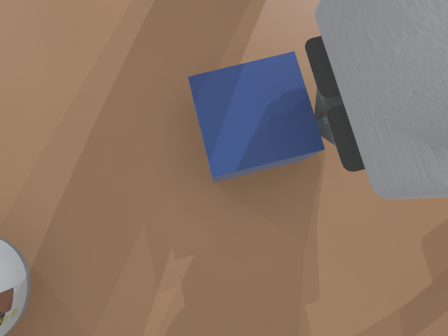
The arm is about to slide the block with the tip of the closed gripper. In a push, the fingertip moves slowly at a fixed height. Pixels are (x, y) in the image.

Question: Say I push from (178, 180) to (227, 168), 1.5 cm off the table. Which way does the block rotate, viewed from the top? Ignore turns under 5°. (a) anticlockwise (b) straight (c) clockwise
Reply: a
